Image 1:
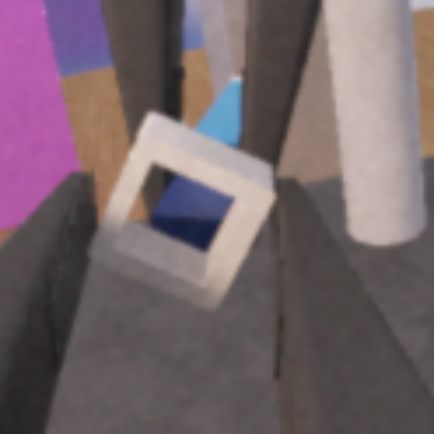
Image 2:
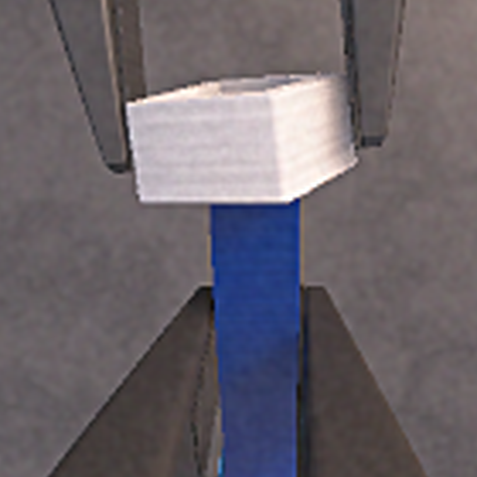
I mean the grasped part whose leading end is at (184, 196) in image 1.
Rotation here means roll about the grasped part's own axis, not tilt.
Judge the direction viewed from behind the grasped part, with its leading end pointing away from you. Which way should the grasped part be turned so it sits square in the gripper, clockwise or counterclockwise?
counterclockwise
